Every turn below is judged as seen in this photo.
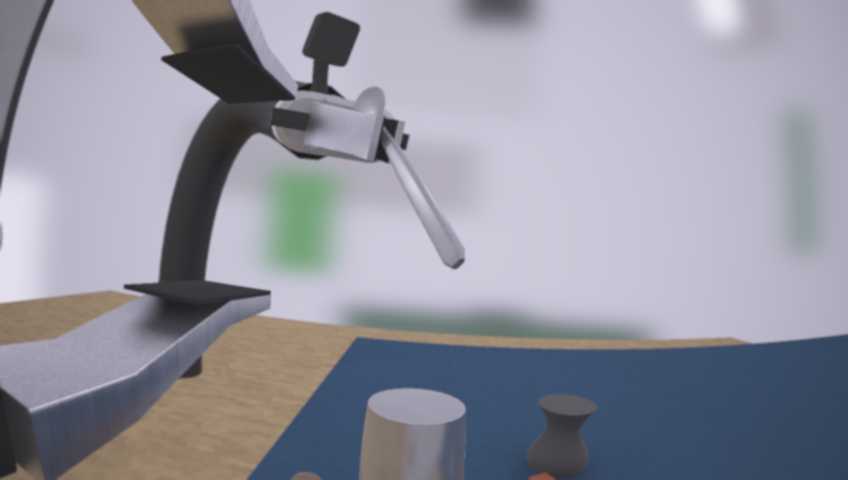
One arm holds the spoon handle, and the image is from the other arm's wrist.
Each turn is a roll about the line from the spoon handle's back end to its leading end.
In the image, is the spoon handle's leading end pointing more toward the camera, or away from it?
Toward
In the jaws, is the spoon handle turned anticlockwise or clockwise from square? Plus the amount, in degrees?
19.8° clockwise
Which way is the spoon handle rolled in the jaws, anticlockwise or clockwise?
Clockwise
